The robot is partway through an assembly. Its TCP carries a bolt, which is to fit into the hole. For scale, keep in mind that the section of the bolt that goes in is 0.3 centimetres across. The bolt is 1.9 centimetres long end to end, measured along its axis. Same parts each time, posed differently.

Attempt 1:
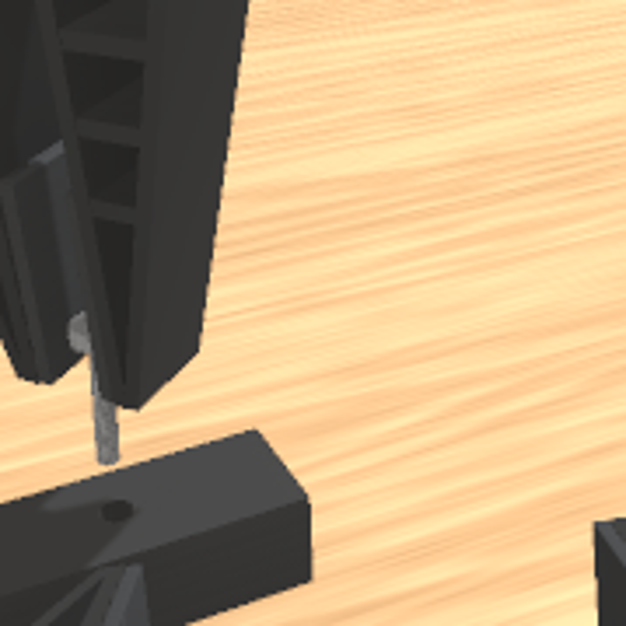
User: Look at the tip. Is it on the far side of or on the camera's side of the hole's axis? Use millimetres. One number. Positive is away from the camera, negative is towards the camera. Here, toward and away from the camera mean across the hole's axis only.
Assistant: -0.4
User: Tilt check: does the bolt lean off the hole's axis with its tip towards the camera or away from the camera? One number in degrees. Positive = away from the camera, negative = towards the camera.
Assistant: -2.1
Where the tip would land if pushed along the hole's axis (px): x=116, y=513

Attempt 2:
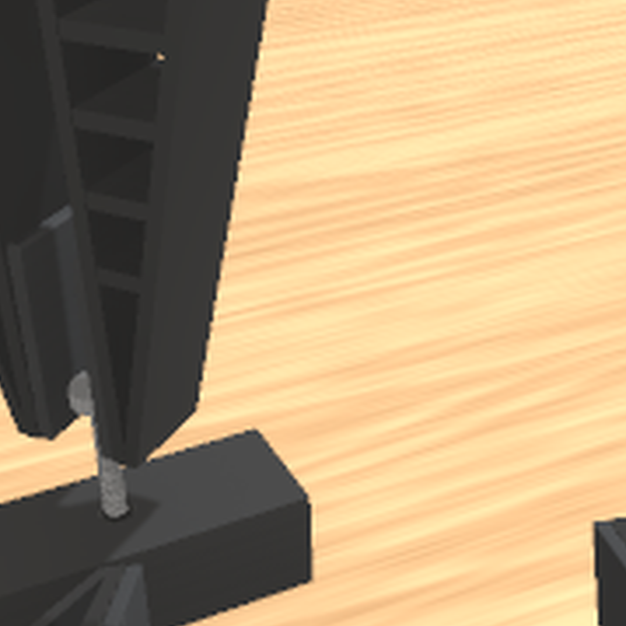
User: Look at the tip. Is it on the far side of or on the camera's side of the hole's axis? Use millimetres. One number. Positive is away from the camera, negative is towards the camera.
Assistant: +0.2
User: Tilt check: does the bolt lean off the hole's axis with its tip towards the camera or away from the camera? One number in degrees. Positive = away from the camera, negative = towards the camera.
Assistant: -0.1
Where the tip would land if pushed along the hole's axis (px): x=116, y=510

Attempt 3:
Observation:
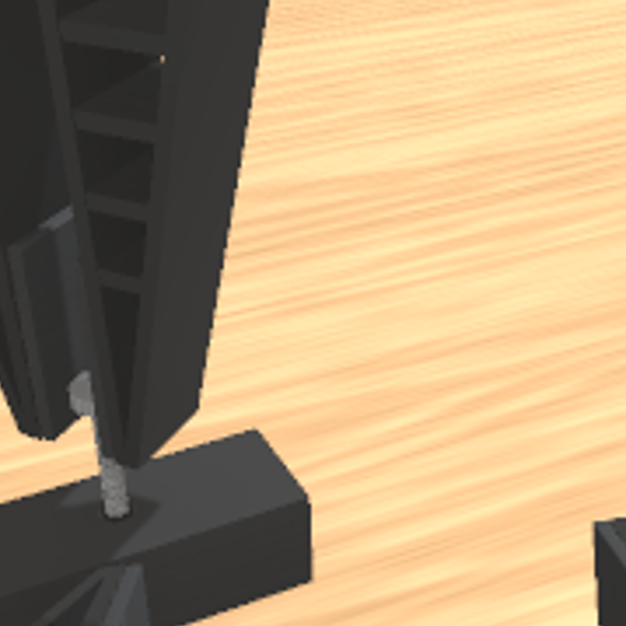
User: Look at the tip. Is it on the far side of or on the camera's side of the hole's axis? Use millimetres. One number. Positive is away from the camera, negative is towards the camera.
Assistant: 0.0
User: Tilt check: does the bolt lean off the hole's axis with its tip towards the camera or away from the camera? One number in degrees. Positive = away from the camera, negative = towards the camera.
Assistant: 0.0
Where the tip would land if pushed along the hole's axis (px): x=117, y=510

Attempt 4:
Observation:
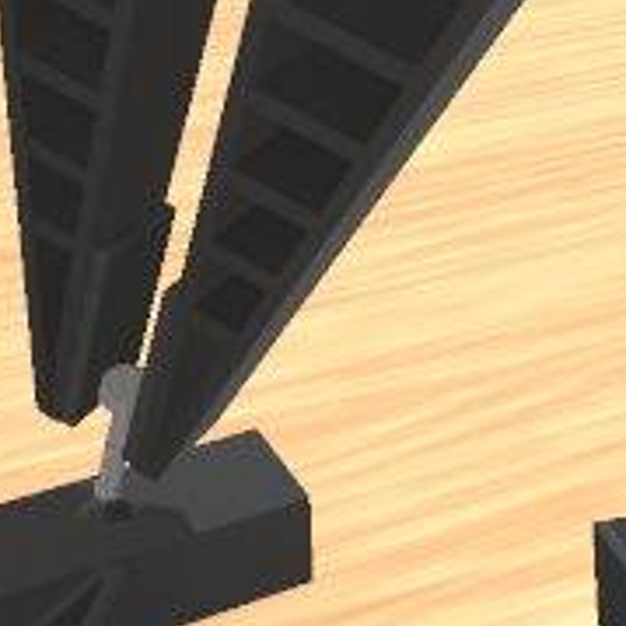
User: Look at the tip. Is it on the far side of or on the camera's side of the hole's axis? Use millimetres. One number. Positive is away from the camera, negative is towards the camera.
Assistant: +0.4
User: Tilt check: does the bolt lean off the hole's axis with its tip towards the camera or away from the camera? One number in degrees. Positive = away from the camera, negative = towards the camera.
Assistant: +12.5
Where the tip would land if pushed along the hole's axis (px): x=108, y=510

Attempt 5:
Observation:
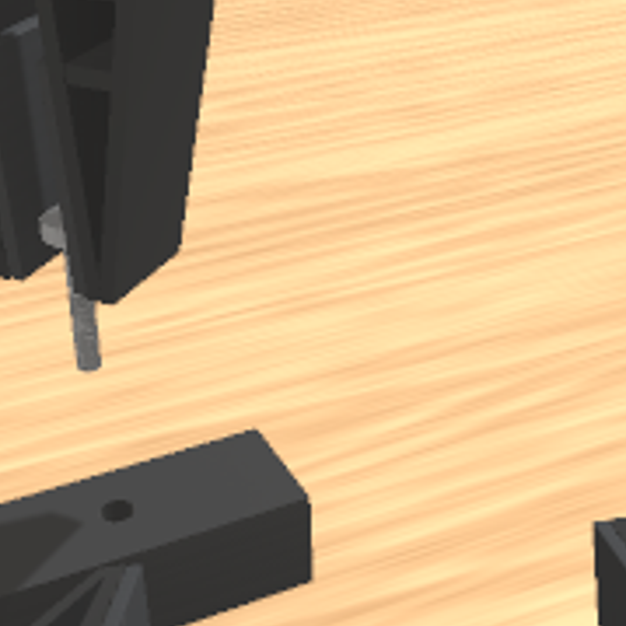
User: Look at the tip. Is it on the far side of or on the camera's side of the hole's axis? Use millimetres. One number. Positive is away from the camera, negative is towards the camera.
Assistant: -0.8
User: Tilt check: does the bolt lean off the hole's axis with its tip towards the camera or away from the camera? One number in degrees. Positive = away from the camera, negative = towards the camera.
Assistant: -1.9
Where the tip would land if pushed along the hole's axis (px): x=111, y=515

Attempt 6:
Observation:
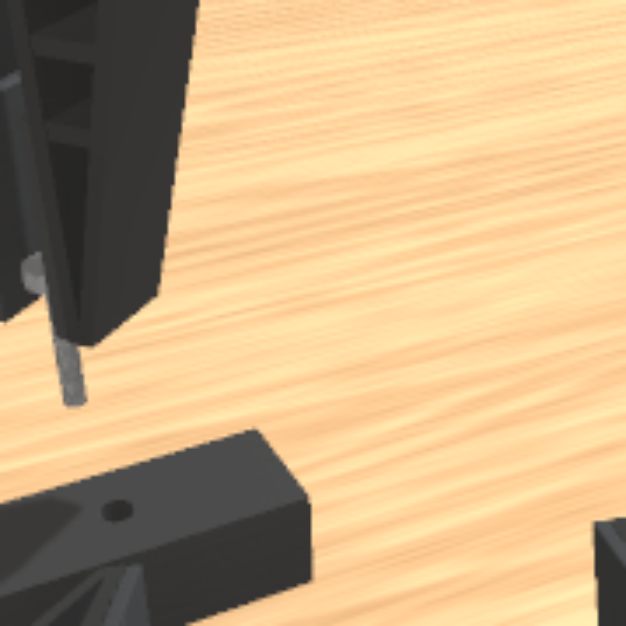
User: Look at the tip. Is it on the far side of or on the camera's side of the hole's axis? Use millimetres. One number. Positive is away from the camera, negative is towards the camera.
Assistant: +2.6
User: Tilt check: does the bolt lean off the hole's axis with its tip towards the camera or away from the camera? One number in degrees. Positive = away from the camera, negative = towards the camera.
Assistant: 0.0
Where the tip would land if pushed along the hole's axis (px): x=91, y=502
